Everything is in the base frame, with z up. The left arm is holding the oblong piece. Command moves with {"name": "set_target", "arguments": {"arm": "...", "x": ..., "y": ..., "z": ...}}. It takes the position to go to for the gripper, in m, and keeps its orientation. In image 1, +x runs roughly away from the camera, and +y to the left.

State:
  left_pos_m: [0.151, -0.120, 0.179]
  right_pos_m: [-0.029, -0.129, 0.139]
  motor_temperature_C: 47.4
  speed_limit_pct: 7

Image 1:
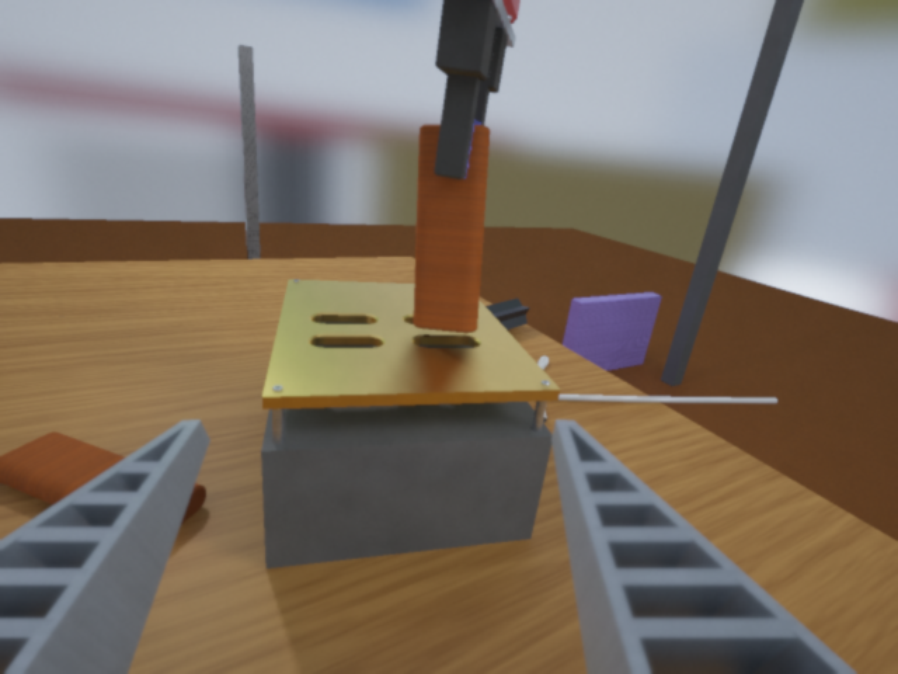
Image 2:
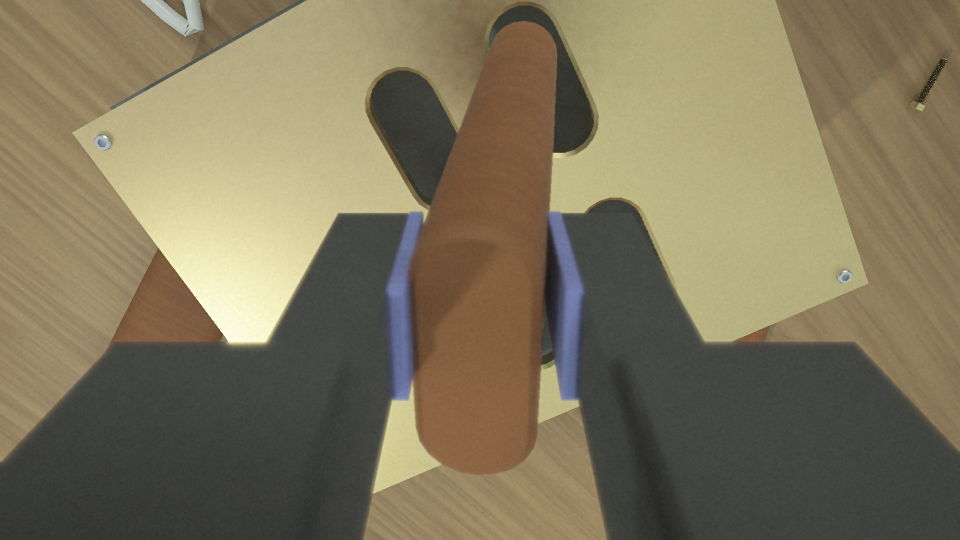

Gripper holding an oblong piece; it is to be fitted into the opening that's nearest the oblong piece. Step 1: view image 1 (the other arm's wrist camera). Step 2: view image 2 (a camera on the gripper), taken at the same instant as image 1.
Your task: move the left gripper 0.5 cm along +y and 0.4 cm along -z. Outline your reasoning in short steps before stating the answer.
Now at [0.151, -0.120, 0.179]
Move by [0.000, 0.005, -0.004]
x: 0.151 + 0.000 = 0.151
y: -0.120 + 0.005 = -0.115
z: 0.179 - 0.004 = 0.175
Answer: {"name": "set_target", "arguments": {"arm": "left", "x": 0.151, "y": -0.115, "z": 0.175}}
